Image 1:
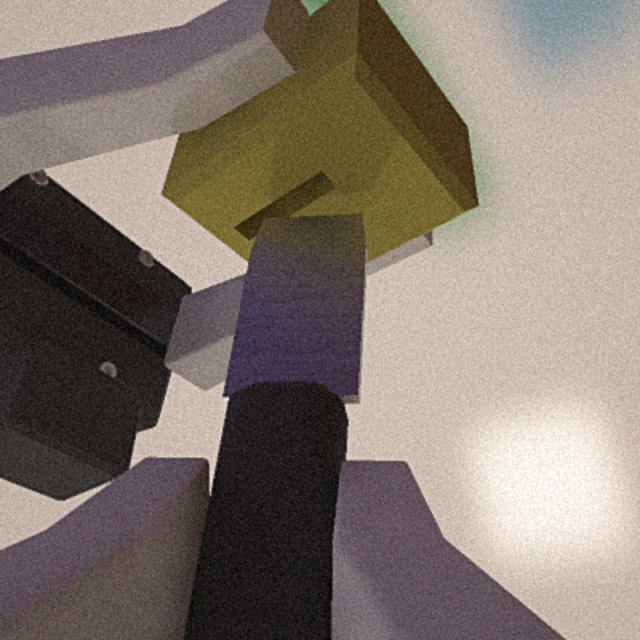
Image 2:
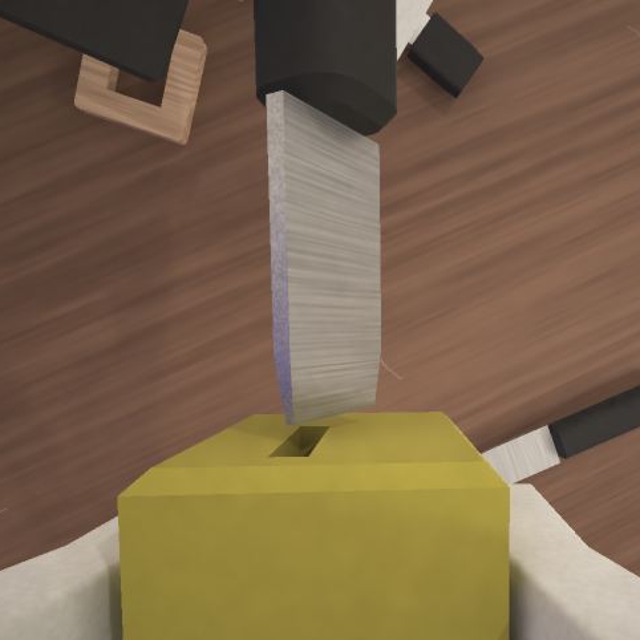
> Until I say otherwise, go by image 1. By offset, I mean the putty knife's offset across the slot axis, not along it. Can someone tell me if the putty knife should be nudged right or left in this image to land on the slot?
It should be nudged left.
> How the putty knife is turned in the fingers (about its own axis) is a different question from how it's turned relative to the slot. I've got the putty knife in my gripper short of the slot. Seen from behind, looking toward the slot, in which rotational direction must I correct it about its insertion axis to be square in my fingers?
Clockwise
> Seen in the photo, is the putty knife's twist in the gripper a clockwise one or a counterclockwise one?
It's a counterclockwise twist.
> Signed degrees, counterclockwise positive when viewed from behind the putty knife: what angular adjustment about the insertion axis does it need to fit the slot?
+31
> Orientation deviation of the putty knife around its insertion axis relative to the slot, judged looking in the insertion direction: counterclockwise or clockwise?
clockwise
